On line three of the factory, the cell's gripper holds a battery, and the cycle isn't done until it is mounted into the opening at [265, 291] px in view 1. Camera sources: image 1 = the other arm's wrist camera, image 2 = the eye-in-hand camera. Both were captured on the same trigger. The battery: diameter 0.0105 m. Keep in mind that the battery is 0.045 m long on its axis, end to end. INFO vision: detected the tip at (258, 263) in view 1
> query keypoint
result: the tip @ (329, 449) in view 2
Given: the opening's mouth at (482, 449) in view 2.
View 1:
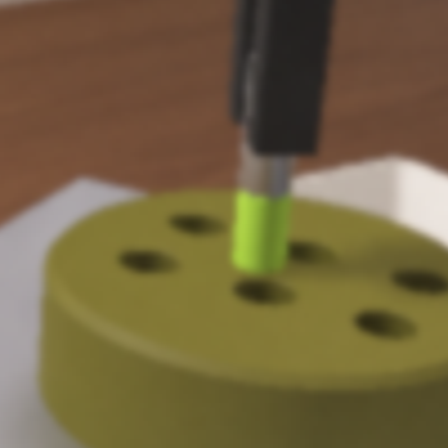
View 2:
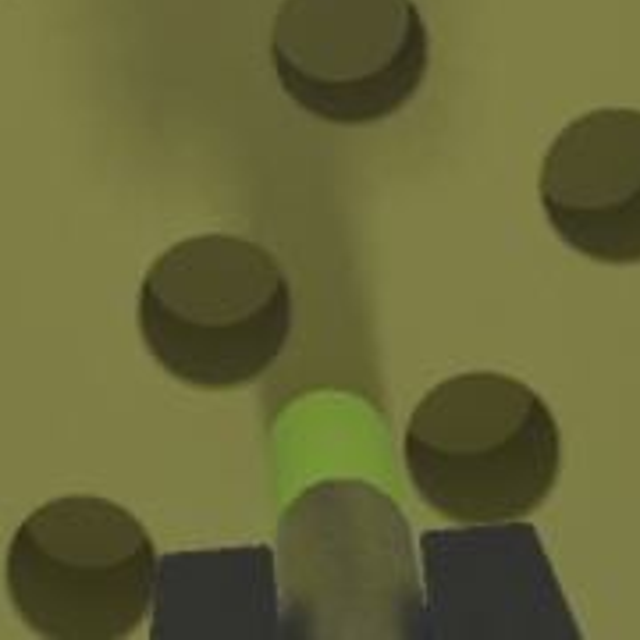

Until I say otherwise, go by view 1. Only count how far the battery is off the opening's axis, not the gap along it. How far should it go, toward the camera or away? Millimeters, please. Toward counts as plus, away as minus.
+12.6 mm

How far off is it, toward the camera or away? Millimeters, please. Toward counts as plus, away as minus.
-12.6 mm
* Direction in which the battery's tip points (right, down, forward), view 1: [-0.07, 0.86, 0.50]
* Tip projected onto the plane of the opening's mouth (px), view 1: (258, 265)
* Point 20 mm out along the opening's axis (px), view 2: (517, 559)

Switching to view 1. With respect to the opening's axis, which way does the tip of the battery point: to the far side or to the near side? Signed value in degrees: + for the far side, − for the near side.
0
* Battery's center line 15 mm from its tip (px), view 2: (342, 535)

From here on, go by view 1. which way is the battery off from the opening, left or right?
left

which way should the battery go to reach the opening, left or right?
right
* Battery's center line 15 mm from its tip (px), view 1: (265, 195)
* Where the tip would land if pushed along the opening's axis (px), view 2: (329, 447)

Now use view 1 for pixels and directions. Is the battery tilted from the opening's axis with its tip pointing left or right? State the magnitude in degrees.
2° right
